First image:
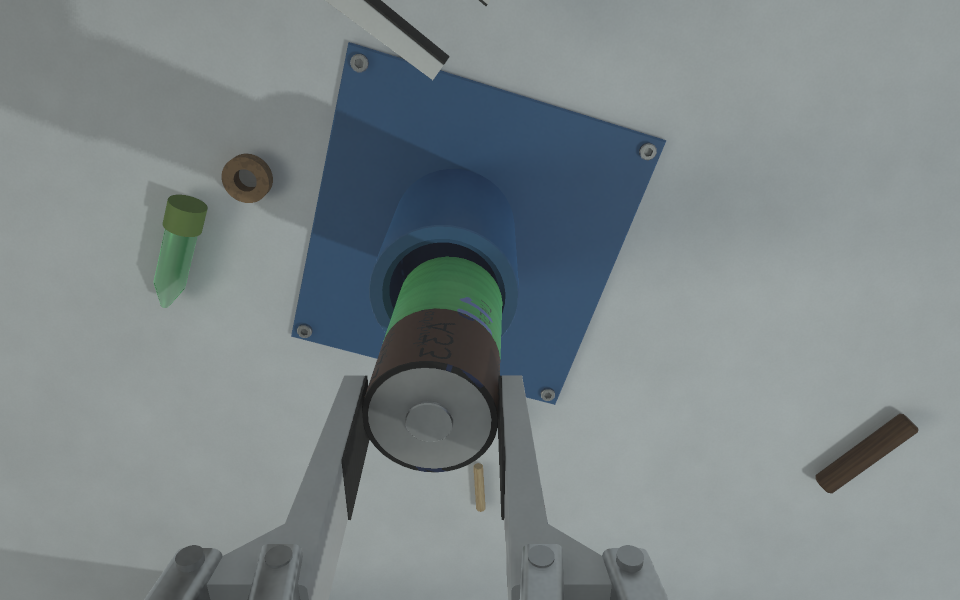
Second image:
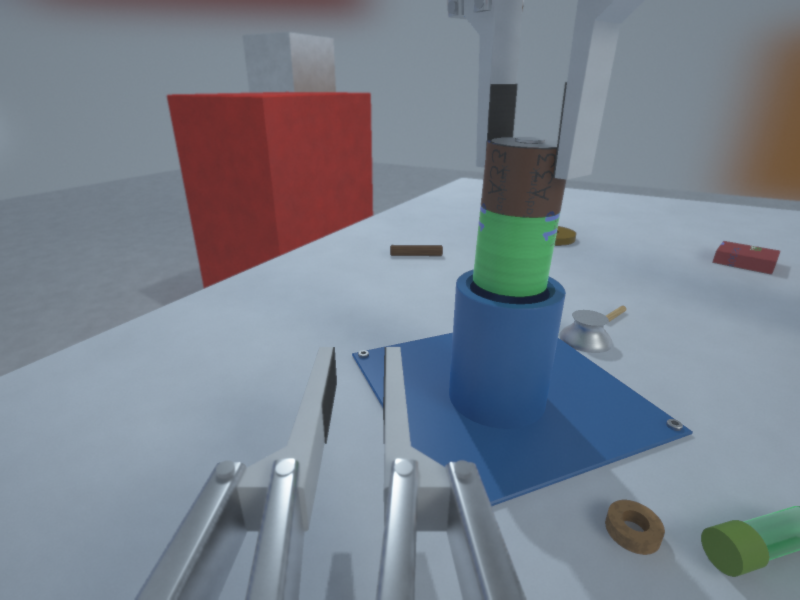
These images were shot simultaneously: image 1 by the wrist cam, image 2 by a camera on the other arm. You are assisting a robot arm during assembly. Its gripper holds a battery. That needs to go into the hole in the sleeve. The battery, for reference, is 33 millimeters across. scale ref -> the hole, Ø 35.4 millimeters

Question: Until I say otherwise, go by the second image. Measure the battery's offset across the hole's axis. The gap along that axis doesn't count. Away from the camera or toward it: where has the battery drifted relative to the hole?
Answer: Away from it
